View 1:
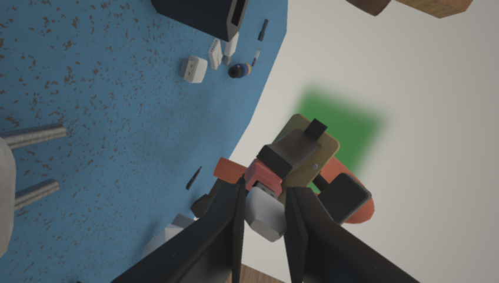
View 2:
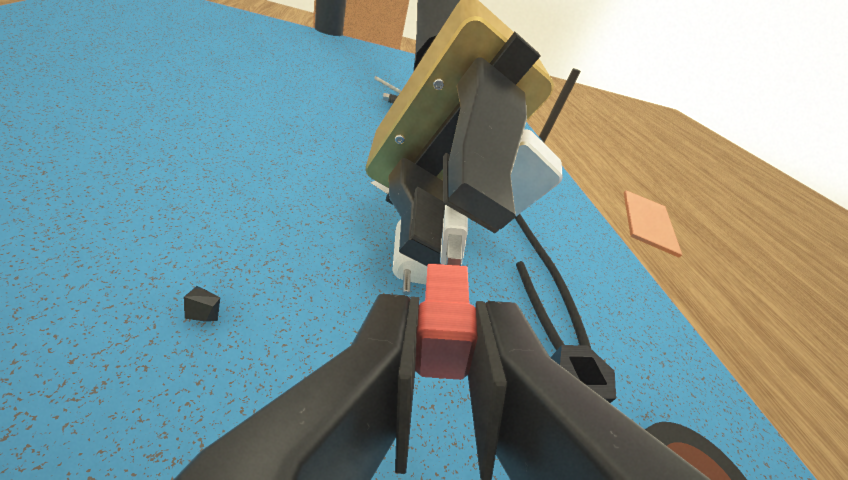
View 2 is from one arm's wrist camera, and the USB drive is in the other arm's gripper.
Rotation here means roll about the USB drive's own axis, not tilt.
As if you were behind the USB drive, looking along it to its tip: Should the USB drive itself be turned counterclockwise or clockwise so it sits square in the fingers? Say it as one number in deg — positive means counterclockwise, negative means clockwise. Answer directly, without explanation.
32.0
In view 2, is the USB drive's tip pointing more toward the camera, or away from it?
toward
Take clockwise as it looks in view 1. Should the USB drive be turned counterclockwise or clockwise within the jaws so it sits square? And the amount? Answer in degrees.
32.0 degrees counterclockwise
